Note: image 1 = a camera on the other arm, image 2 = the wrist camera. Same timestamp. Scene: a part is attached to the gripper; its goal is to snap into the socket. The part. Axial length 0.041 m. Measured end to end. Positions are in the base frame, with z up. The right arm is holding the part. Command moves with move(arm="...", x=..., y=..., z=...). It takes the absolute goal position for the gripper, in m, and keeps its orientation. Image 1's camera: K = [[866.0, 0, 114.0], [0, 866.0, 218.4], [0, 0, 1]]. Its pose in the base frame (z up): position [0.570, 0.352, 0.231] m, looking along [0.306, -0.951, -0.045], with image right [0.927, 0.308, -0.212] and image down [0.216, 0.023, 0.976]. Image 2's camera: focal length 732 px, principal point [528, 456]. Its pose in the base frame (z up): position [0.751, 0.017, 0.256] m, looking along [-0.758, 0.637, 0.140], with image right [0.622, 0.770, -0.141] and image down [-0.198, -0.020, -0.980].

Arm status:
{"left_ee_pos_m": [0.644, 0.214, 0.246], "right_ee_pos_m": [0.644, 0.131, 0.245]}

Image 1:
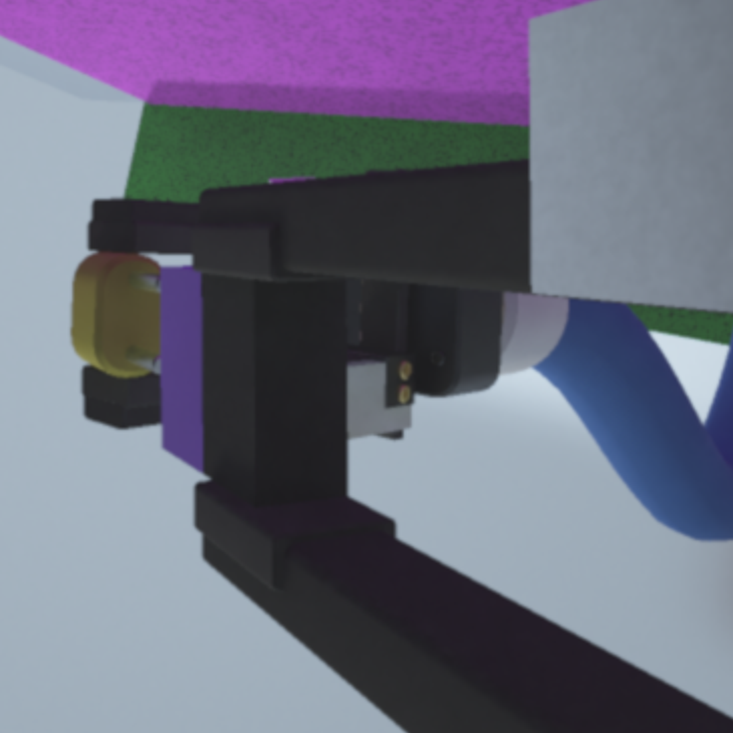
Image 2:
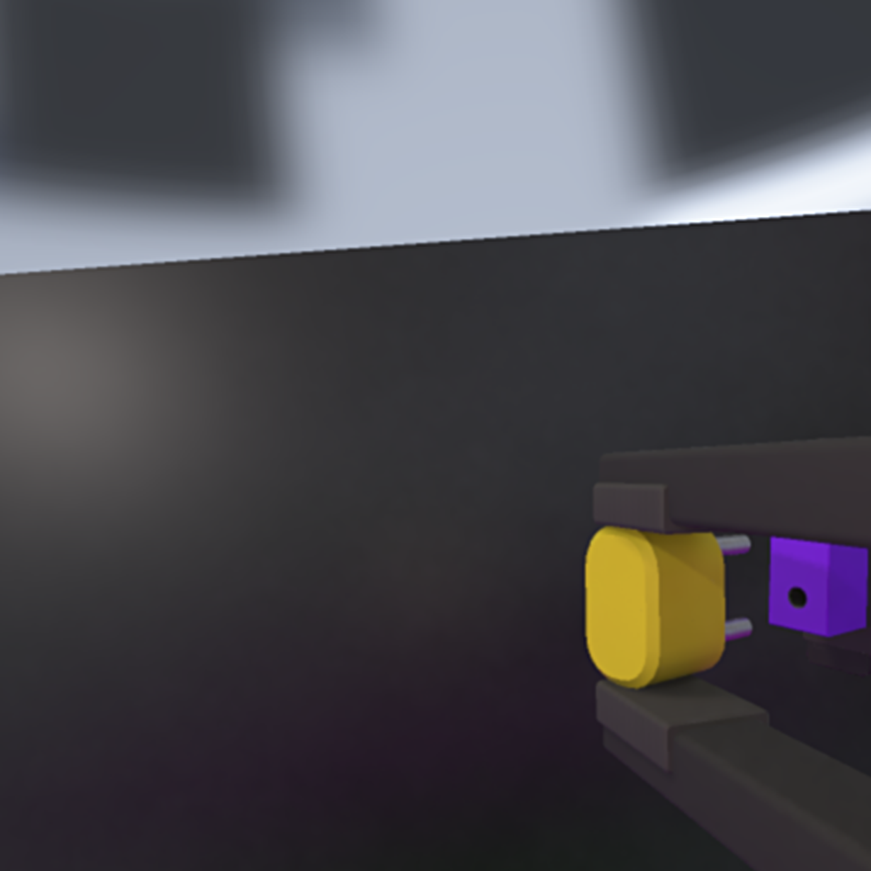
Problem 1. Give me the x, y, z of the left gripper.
[0.644, 0.214, 0.246]
